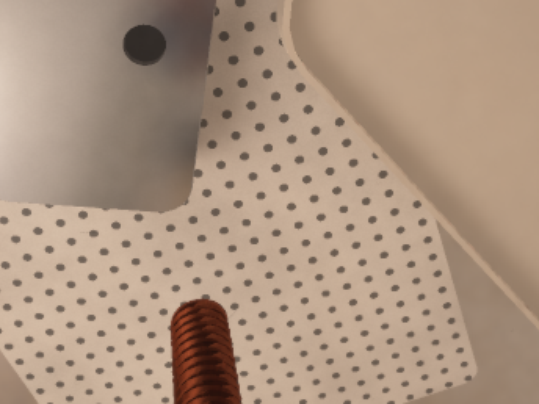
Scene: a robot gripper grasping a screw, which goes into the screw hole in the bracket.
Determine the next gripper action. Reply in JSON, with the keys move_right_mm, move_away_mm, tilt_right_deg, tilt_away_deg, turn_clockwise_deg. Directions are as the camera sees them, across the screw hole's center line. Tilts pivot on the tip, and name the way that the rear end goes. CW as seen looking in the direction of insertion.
{"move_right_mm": -19.5, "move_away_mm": -35.5, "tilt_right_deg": -4, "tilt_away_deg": 1, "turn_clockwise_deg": 0}
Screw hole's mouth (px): [144, 45]
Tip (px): [198, 319]
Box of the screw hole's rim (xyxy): [122, 24, 166, 65]
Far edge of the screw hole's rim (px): [143, 65]
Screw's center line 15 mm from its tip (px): [206, 388]
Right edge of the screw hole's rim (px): [166, 47]
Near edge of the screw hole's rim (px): [146, 24]
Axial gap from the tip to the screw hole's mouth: 67.8 mm
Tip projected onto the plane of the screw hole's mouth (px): [196, 150]
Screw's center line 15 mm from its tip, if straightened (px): [199, 389]
